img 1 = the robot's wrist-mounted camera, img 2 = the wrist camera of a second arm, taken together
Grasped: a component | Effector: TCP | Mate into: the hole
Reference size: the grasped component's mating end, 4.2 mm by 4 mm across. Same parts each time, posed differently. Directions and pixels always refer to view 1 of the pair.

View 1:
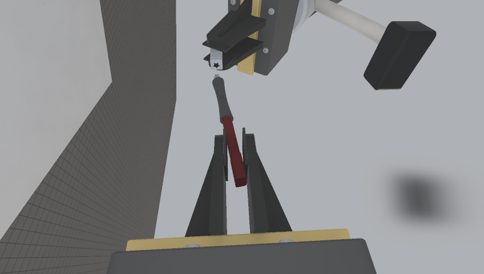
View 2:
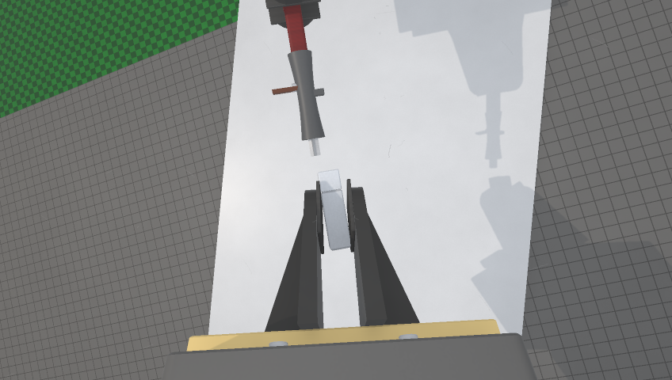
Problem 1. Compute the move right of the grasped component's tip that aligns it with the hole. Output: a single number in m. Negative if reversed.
0.000
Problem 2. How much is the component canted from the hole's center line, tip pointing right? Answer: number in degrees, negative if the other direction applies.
-9.2
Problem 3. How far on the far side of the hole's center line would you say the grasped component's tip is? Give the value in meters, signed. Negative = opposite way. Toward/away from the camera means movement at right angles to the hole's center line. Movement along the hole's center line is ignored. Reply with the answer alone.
0.004
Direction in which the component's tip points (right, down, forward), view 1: [-0.21, -0.81, 0.55]

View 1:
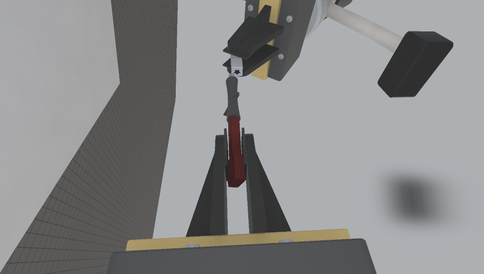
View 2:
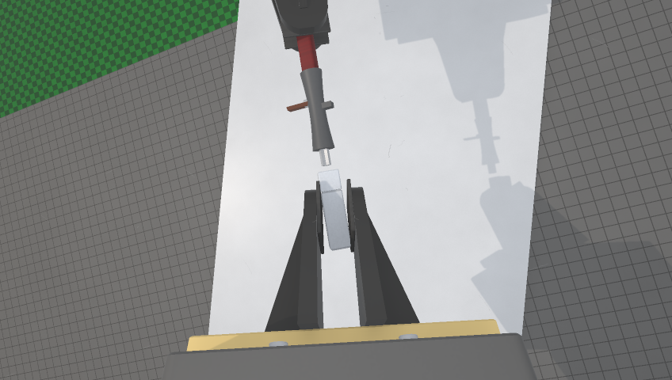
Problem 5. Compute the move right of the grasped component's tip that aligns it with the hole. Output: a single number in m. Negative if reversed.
0.004
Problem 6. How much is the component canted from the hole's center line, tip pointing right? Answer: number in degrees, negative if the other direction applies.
0.0
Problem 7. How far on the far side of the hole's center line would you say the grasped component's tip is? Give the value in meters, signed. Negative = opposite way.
0.000
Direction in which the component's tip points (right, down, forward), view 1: [-0.05, -0.82, 0.56]

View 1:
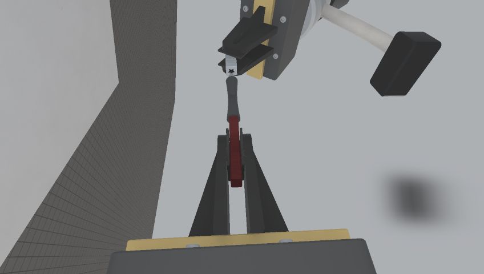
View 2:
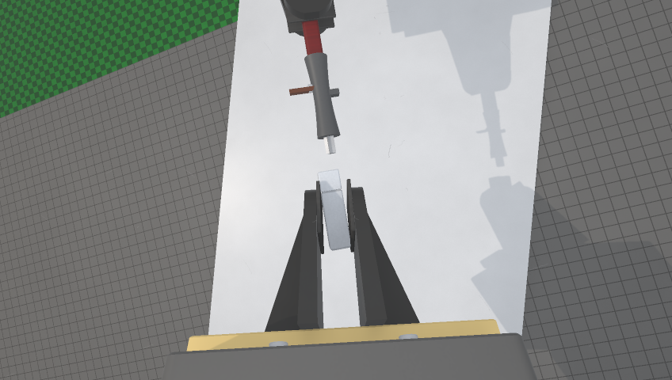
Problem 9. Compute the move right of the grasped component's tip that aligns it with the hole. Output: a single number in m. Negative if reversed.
0.000
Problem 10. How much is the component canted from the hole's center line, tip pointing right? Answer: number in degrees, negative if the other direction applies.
0.0
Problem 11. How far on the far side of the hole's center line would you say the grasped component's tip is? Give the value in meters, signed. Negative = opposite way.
-0.003
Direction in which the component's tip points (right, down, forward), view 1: [-0.05, -0.82, 0.56]

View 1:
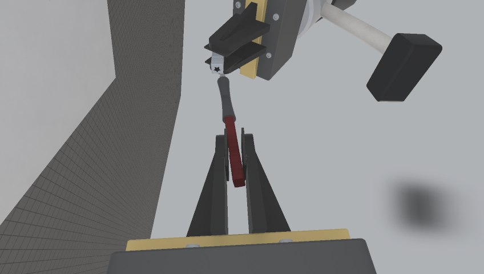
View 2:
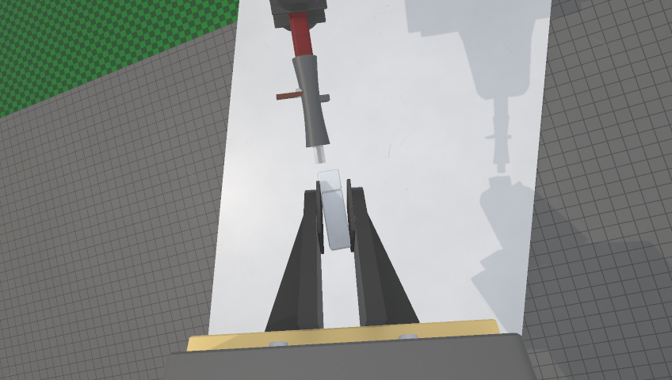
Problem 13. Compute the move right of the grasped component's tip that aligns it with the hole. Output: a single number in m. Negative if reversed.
-0.004
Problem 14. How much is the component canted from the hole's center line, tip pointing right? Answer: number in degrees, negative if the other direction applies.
-8.5
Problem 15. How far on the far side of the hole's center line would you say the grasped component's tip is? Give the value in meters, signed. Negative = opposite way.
0.002
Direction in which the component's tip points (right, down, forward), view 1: [-0.15, -0.82, 0.56]
